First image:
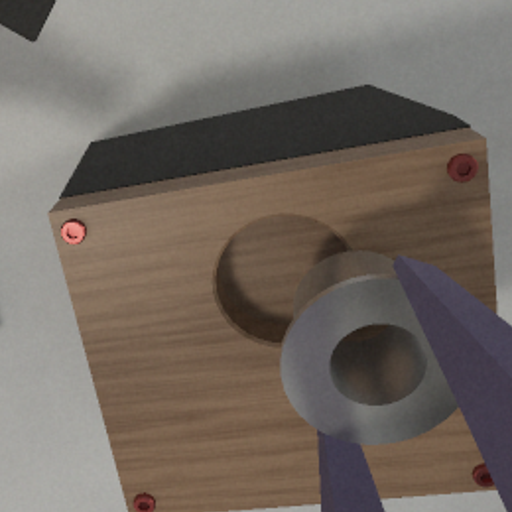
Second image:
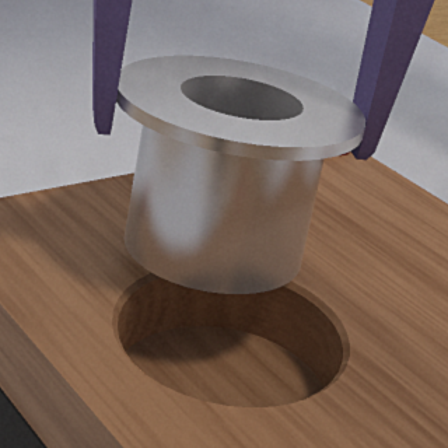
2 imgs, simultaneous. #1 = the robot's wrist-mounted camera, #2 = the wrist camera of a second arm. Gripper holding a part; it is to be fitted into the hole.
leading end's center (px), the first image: (354, 306)
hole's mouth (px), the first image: (285, 283)
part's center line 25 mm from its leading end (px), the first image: (377, 363)
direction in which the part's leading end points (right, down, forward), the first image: [0.08, -0.36, 0.93]
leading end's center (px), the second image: (213, 247)
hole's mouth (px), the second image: (232, 327)
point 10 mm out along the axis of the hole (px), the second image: (244, 268)
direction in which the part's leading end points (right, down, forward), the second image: [-0.20, 0.94, 0.28]
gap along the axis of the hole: 3.5 mm
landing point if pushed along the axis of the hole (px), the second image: (210, 266)
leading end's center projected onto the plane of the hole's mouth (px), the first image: (352, 300)

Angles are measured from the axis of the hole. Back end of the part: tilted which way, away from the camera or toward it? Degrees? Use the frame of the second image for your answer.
Away from the camera, 3°

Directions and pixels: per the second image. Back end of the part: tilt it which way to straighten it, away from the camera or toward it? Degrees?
Toward the camera, 3°

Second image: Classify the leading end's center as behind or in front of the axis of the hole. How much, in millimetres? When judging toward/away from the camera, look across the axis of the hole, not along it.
behind, 15.6 mm

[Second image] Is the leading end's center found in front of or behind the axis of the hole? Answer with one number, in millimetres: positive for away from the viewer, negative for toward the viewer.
15.6
